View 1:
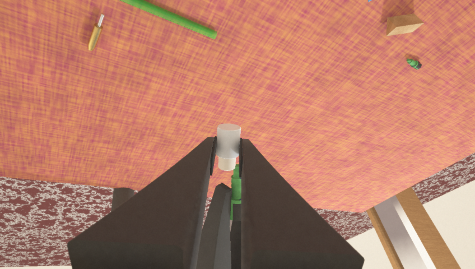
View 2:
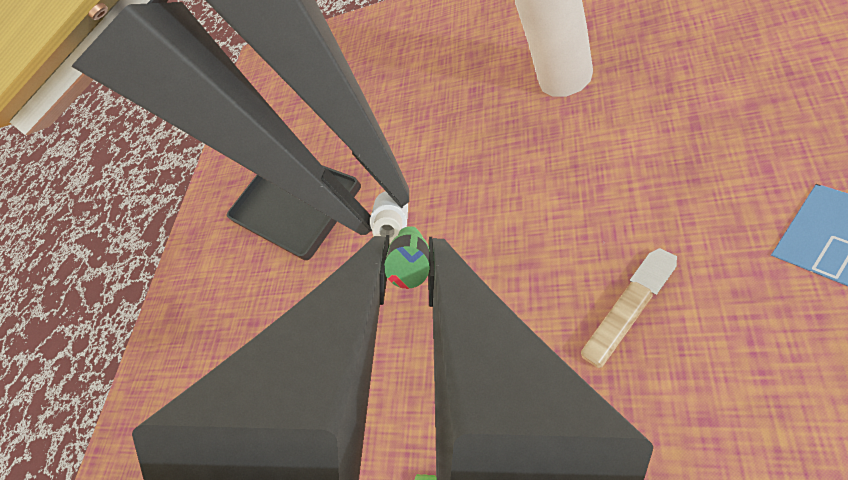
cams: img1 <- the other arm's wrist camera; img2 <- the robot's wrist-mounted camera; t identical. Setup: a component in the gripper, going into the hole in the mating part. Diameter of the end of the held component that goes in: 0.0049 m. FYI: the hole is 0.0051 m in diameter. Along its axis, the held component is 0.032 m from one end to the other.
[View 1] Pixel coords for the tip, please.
[237, 165]

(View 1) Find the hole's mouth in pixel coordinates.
[226, 167]

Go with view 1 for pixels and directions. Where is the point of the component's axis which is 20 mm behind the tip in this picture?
[237, 197]

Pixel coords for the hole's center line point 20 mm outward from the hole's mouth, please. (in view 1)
[224, 198]

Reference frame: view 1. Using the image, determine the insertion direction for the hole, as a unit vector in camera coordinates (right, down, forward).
[0.07, -0.95, -0.32]

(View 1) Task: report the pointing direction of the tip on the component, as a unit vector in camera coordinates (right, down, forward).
[0.01, -0.98, -0.22]

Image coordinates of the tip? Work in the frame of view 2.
[411, 233]

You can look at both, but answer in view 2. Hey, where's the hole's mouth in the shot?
[386, 231]

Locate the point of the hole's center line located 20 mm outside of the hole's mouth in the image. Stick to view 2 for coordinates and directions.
[382, 258]

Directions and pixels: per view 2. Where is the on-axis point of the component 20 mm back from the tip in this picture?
[408, 252]

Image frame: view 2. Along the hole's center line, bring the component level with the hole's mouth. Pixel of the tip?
[411, 232]

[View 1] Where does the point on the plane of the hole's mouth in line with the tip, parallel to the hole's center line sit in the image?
[237, 164]

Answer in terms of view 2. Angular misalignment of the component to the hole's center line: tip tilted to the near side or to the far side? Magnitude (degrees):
6° to the far side

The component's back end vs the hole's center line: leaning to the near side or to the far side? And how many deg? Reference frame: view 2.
6° to the near side
